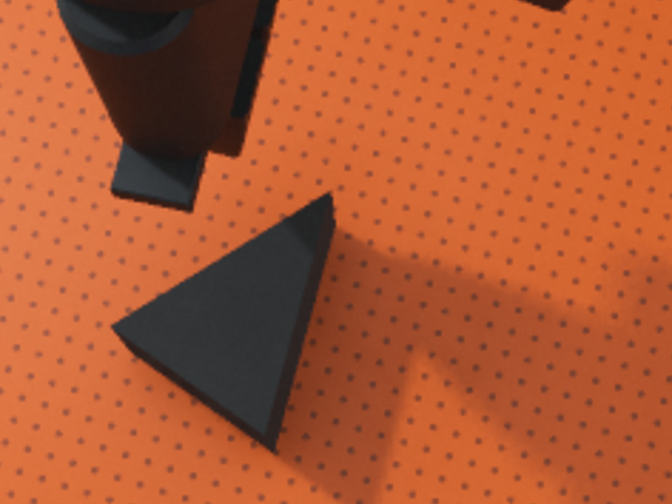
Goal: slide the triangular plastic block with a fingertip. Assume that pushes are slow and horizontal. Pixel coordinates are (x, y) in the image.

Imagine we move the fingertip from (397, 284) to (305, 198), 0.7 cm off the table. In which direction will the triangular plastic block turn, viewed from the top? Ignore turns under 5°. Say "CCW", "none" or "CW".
CCW
